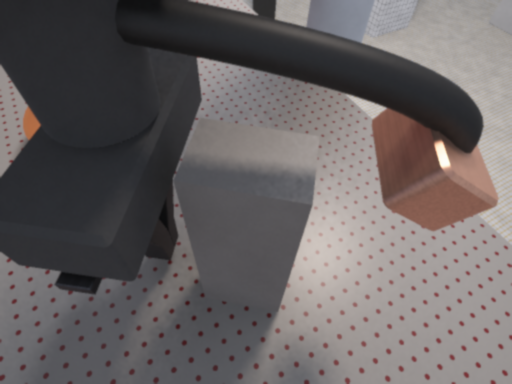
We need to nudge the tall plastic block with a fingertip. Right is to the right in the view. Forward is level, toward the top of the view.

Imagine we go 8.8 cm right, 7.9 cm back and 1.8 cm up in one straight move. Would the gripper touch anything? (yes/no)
yes
